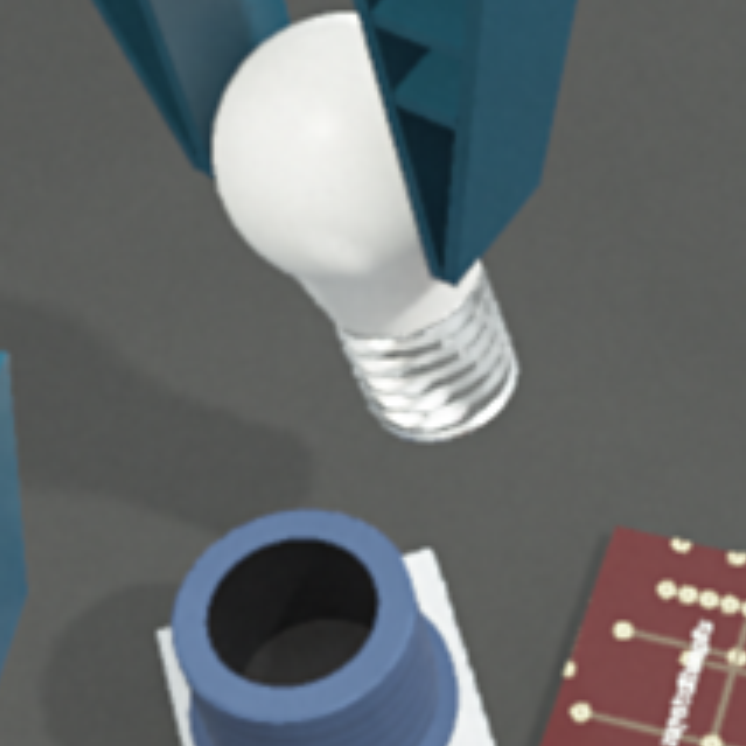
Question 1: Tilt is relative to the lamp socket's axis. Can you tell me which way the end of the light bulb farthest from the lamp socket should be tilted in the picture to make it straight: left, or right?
Right
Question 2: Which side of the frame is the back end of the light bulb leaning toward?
Left
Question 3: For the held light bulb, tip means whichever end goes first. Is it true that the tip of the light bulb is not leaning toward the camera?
No
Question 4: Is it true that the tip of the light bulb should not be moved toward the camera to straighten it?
Yes
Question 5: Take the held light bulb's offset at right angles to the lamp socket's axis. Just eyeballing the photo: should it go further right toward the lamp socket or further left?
It should go further left.
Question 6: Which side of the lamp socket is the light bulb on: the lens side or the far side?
the far side
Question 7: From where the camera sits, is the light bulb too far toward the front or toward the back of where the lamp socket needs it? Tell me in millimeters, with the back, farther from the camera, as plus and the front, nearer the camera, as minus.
+19.3 mm
